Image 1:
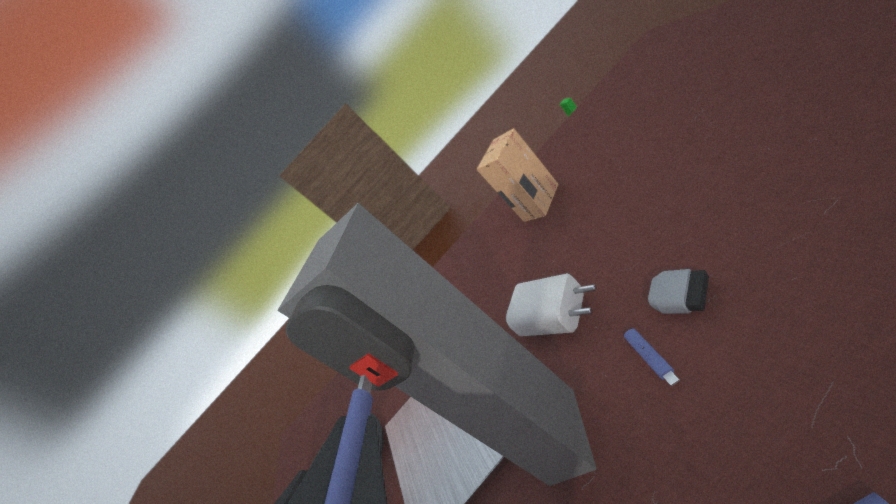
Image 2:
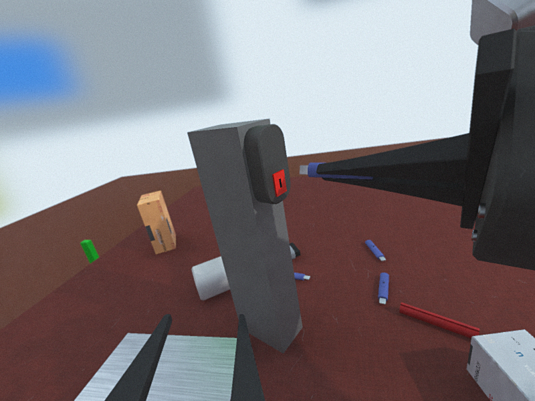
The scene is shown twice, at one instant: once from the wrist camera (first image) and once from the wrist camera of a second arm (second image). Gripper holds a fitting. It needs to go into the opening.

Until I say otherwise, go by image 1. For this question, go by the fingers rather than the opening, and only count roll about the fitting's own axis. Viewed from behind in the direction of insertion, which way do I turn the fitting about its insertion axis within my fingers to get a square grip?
Clockwise

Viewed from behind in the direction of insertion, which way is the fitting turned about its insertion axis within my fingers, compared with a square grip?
Anticlockwise

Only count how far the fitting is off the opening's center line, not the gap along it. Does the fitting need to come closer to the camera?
No.

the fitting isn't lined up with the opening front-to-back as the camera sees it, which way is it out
forward, toward the camera

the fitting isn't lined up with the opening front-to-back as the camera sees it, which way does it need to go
back, away from the camera

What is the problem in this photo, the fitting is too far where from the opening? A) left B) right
A

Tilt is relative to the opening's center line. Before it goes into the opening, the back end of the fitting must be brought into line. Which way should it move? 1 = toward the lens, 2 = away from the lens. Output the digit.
2

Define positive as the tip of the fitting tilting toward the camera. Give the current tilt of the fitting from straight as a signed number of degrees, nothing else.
-2

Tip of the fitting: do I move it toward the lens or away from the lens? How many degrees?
Toward the lens, 2°

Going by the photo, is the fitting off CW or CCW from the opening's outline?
It's off 22° CW.

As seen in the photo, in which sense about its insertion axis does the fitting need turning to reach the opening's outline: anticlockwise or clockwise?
anticlockwise

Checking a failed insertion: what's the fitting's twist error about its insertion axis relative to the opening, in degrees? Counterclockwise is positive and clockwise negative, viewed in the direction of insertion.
-22°
